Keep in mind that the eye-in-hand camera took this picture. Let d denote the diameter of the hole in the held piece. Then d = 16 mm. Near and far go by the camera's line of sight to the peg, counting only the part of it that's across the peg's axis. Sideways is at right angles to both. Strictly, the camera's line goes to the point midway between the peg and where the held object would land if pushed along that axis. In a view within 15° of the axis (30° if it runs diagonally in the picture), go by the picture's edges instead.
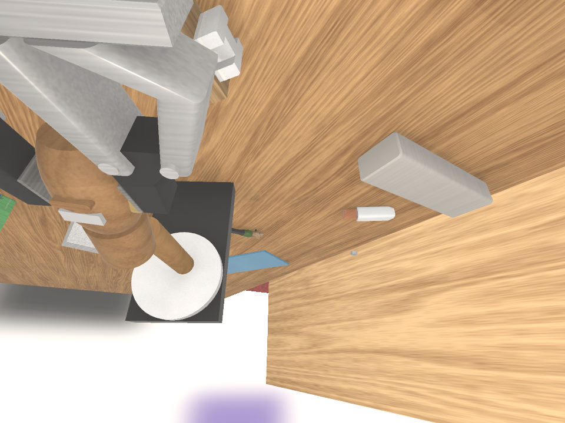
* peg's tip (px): [145, 229]
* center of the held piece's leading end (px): [129, 248]
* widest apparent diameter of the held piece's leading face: 56 px
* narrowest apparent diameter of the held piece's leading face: 39 px
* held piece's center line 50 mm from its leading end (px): [93, 167]
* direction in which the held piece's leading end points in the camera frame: [-0.19, 0.64, 0.75]
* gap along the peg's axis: 14.3 mm
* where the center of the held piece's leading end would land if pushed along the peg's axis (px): [143, 257]
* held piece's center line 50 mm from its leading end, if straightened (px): [50, 193]

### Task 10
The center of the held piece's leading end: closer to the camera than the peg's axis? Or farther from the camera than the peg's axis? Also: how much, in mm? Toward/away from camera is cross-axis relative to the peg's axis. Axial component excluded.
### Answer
closer, 11.2 mm

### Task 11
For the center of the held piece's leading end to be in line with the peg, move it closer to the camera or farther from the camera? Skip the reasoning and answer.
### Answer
farther

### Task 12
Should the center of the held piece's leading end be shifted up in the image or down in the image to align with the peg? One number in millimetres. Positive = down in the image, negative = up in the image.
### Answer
-11.6

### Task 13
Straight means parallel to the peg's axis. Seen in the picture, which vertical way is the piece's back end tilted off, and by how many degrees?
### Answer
Up, 16°

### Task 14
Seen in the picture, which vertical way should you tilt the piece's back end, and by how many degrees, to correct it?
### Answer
Down, 16°
